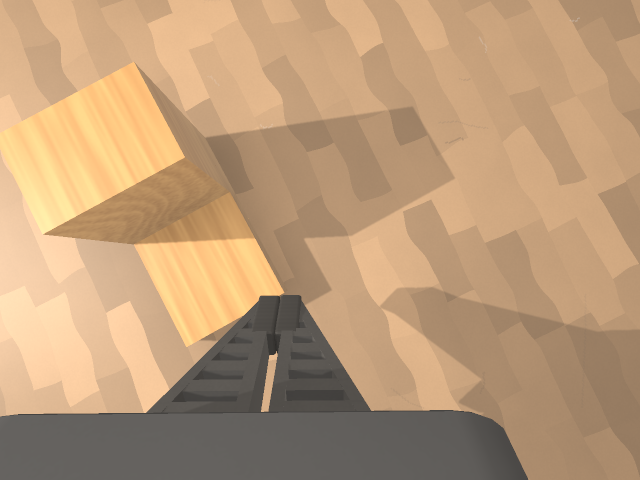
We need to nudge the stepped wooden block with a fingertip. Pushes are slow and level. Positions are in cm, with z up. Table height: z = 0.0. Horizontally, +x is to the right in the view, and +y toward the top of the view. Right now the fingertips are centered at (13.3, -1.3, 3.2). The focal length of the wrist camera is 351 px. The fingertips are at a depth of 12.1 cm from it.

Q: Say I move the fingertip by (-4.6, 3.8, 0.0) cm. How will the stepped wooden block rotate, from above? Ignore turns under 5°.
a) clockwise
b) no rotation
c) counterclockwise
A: b
